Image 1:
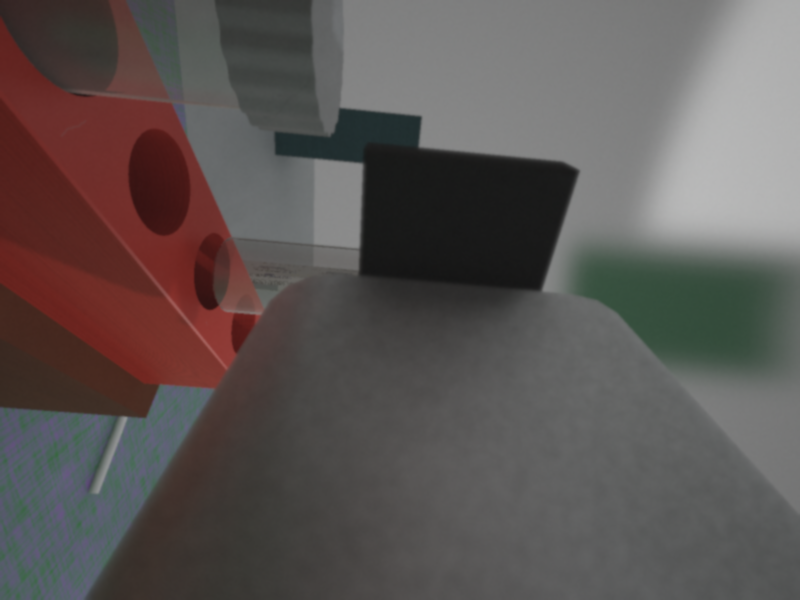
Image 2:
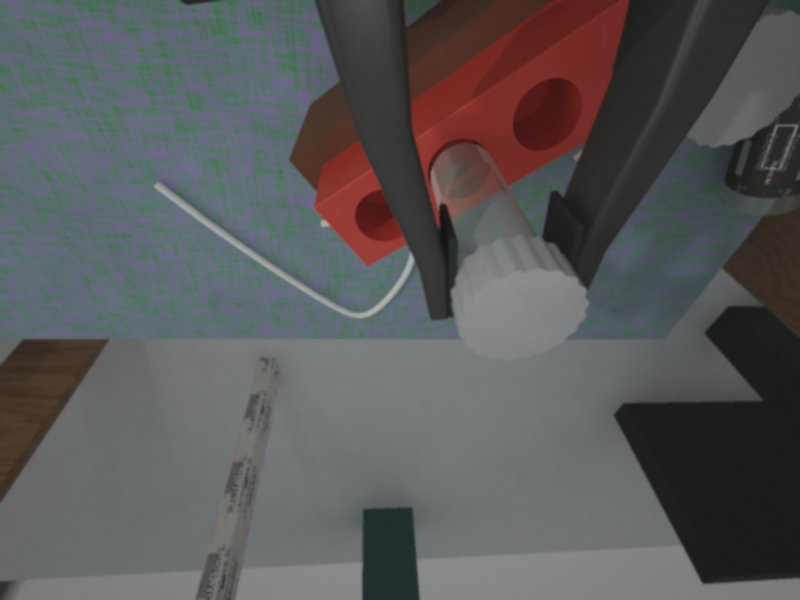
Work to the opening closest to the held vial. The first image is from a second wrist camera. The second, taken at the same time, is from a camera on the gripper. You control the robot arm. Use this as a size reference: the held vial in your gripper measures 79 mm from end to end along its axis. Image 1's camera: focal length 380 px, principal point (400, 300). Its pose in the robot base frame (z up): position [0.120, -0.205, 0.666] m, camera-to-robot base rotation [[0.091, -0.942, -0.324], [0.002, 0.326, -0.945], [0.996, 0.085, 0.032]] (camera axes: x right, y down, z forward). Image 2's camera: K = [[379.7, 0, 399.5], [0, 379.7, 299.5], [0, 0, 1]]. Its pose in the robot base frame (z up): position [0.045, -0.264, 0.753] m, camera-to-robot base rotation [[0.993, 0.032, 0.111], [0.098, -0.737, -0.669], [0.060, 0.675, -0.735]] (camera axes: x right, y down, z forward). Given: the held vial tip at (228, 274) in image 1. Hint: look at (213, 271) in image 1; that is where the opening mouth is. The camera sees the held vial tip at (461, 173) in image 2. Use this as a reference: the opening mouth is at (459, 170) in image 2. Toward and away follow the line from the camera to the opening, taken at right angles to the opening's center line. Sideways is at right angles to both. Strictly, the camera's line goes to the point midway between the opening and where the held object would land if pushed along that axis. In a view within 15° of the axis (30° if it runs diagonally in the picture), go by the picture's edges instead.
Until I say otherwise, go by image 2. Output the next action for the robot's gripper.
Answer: Move the held vial 1 mm to the far side. Then slide it straight in.
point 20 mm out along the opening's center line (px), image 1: (275, 277)
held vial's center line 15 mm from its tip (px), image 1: (274, 278)
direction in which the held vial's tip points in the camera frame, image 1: [-1.00, -0.09, -0.03]
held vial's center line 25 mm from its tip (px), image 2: (474, 206)
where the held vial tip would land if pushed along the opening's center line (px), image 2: (459, 168)
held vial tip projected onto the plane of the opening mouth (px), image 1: (212, 273)
